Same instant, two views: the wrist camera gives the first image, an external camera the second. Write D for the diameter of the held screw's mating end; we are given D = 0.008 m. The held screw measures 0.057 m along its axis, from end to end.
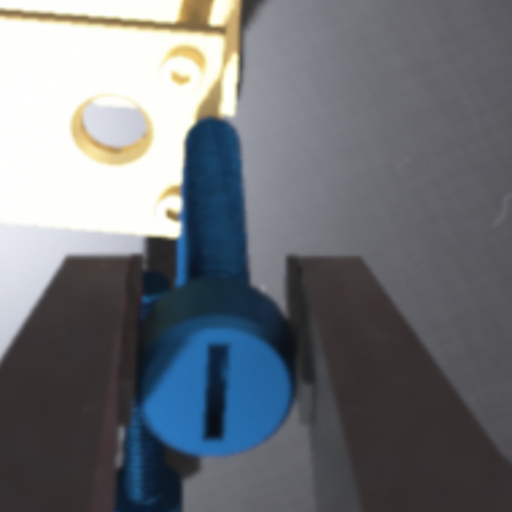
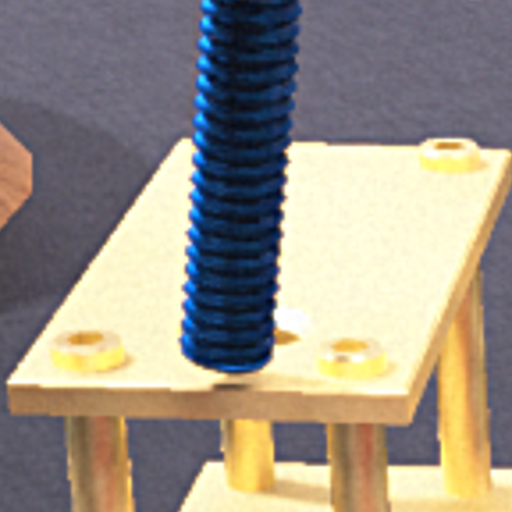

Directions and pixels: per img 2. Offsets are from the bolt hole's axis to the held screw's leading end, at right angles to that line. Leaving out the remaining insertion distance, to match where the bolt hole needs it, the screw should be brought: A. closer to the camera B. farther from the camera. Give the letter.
B
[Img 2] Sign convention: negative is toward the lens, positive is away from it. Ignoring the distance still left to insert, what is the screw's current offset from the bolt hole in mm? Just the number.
-13.7
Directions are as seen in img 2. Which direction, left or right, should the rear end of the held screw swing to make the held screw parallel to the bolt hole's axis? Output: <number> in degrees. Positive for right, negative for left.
-8
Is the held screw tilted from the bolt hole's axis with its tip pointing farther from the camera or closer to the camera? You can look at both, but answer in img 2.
Farther
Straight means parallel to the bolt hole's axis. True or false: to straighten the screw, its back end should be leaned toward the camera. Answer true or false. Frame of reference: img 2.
false
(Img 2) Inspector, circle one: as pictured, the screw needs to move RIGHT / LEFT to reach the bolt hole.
Right
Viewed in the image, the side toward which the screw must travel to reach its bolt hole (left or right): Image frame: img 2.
Right
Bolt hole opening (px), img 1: (111, 130)
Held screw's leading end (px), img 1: (211, 141)
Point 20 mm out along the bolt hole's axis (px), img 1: (85, 217)
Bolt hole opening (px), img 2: (247, 327)
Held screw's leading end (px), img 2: (226, 355)
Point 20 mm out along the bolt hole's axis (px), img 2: (228, 104)
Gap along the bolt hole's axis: 2.3 mm
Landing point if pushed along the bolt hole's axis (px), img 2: (228, 381)
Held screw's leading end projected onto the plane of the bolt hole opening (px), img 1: (212, 132)
